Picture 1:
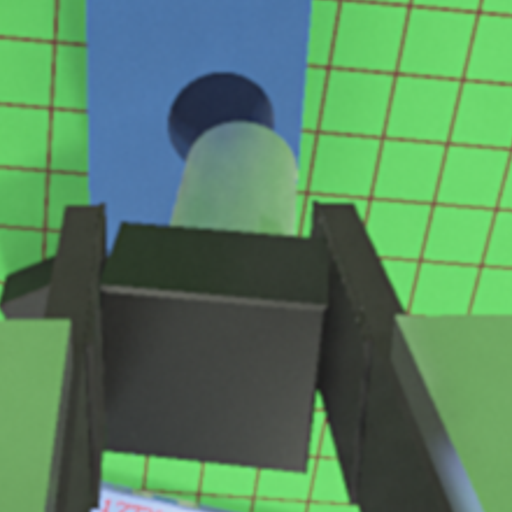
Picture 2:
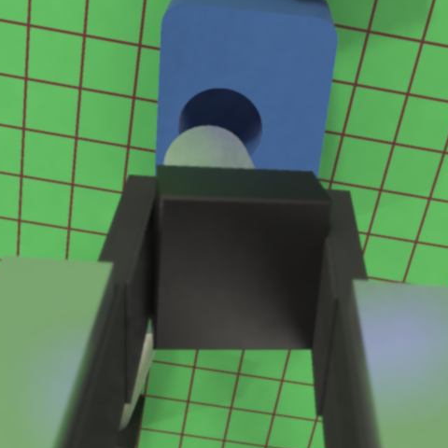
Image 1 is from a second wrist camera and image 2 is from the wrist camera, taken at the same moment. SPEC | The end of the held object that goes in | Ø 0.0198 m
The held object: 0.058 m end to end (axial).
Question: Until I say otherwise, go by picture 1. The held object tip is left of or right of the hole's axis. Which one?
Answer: Right
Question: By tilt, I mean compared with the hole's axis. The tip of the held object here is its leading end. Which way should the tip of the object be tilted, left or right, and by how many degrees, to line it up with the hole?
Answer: Left, 10 degrees
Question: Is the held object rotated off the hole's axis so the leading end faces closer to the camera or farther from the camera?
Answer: Closer
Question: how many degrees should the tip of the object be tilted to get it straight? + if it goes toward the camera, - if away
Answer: -4°
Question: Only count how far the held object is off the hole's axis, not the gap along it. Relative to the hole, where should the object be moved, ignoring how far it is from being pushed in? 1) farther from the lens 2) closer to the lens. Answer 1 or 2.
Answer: 2
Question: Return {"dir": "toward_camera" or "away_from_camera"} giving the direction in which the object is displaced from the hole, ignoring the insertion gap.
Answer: {"dir": "away_from_camera"}
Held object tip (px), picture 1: (241, 173)
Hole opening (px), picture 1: (221, 124)
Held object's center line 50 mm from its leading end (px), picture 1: (213, 345)
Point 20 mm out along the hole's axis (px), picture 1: (228, 160)
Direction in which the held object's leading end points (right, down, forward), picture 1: [0.14, -0.52, 0.84]
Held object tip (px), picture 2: (206, 167)
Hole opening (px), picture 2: (220, 128)
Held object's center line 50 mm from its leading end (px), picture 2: (234, 257)
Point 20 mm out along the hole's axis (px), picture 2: (216, 159)
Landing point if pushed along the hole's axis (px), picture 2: (213, 127)
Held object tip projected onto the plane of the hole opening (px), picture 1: (230, 124)
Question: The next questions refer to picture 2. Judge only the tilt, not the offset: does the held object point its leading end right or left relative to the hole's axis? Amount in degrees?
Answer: Left, 8°
